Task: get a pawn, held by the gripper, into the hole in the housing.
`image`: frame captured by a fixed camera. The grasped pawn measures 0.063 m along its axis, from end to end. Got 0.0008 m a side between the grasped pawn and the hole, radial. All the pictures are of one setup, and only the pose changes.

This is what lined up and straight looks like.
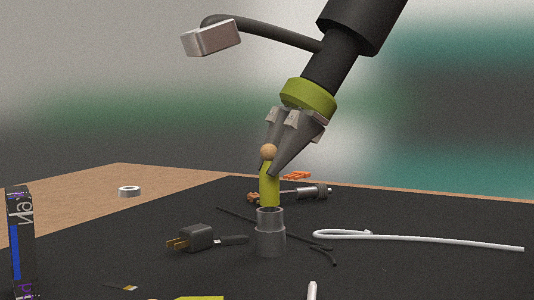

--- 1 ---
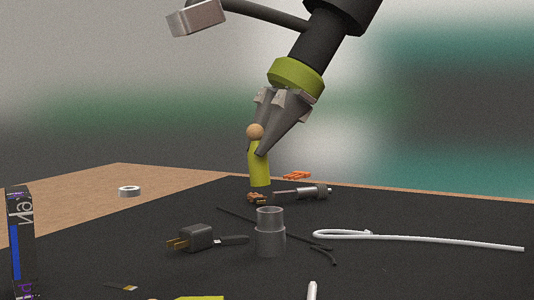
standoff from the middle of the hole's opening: 25.5 mm
